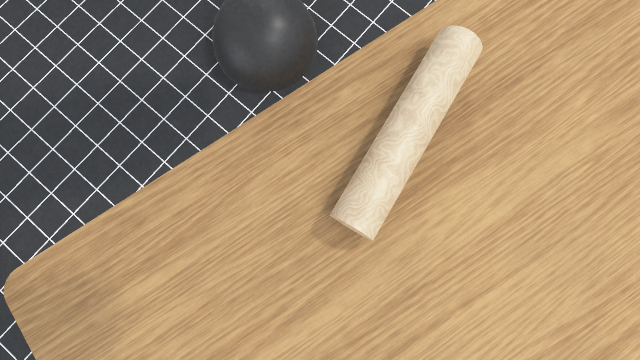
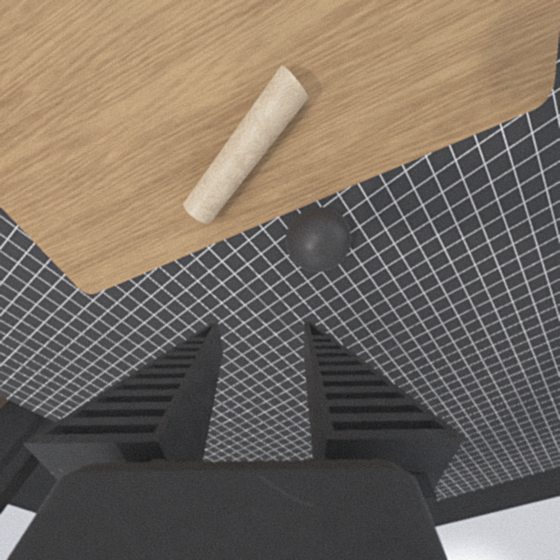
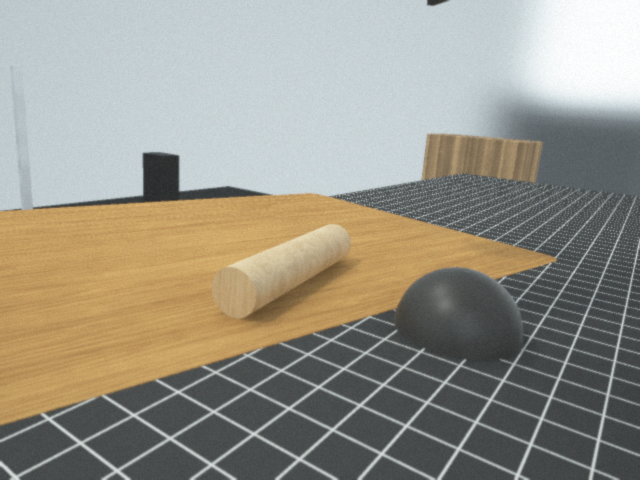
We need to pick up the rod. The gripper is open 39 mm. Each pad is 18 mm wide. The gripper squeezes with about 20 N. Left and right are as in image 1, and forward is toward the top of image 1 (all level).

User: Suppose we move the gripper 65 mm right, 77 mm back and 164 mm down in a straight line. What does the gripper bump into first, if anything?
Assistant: The rod
